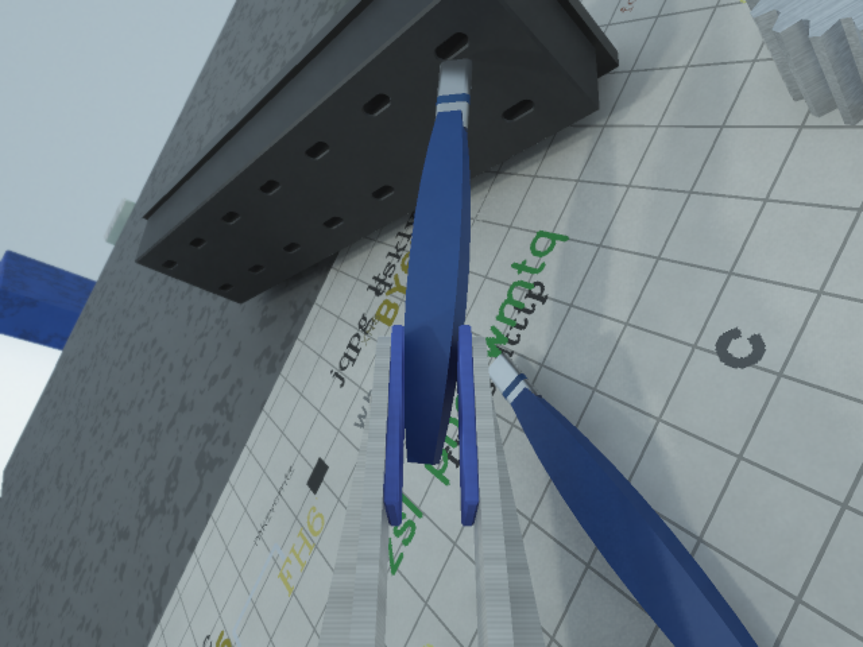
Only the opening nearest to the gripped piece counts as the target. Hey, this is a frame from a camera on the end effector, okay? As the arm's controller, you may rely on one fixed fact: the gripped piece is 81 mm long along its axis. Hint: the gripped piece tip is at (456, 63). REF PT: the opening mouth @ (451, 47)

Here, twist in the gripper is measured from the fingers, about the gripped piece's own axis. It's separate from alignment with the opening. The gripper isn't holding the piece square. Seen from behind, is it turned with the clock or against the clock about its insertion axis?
It's turned against the clock.

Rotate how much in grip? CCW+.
-16°

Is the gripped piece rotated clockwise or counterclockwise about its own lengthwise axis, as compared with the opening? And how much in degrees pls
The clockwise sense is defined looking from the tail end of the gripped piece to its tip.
29 degrees clockwise

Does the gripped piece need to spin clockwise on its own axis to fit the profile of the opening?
no

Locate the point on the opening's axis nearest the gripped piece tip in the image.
(450, 58)

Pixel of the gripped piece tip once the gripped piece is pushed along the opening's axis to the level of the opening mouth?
(457, 52)

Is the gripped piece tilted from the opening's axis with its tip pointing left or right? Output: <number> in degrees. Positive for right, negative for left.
0

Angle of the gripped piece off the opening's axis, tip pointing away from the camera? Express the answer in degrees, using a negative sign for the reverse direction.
-13

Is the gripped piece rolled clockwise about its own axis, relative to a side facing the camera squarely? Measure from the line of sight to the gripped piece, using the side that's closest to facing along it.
no

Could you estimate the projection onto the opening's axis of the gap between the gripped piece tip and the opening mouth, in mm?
3.3

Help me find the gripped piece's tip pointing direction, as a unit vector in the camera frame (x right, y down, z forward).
[0.08, -0.98, 0.20]

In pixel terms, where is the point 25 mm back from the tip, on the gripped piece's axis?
(447, 174)

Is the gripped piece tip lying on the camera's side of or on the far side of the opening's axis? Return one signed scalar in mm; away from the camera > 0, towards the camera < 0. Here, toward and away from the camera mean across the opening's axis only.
+1.1

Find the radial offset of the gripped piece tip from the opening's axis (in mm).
1.6
